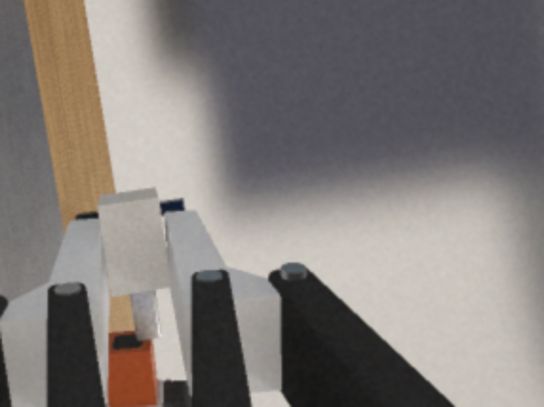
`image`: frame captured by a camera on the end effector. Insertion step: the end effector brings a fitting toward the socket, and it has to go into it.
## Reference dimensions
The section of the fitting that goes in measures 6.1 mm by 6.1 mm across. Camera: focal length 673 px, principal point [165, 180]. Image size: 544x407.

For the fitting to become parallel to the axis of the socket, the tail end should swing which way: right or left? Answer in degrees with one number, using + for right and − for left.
+2
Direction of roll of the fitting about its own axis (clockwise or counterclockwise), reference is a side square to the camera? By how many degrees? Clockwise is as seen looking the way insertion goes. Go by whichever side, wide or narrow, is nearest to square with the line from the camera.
Unclear from this view: somewhere between 11 degrees clockwise and 25 degrees counterclockwise. A closer look or another angle would help.
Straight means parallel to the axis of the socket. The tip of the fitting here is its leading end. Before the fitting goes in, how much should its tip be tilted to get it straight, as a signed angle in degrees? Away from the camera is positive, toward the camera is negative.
+5°
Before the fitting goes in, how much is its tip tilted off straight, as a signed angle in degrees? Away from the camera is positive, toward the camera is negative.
-5°
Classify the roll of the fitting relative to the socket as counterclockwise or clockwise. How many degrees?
Can't tell exactly from this view: probably between 23 degrees clockwise and 12 degrees counterclockwise. I'd look again from closer, or from another side.
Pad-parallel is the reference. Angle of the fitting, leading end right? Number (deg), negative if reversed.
+4
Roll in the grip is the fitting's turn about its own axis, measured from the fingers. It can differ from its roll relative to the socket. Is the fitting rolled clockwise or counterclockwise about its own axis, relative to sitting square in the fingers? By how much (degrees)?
Hard to tell from this view: somewhere between 11 degrees clockwise and 24 degrees counterclockwise. A closer look or another angle would help.
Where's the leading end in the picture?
[149, 335]
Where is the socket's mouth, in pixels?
[127, 341]
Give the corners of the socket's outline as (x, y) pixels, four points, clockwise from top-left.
[114, 336], [143, 333], [141, 347], [112, 349]
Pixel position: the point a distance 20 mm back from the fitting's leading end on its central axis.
[137, 255]
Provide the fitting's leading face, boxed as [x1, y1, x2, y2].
[136, 328, 162, 341]
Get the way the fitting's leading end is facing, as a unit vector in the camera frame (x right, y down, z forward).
[0.14, 0.98, 0.14]
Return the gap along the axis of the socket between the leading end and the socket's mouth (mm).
0.5
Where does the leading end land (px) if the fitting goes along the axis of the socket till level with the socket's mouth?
[149, 337]
